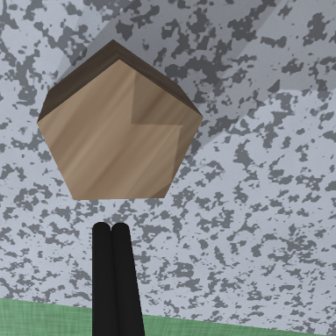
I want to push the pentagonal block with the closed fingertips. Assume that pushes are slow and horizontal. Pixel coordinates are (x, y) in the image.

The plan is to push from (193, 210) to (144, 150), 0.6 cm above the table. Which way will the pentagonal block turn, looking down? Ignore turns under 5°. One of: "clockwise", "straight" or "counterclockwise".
straight

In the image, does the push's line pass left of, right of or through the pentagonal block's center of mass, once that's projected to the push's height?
Through it

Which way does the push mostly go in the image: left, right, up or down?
up
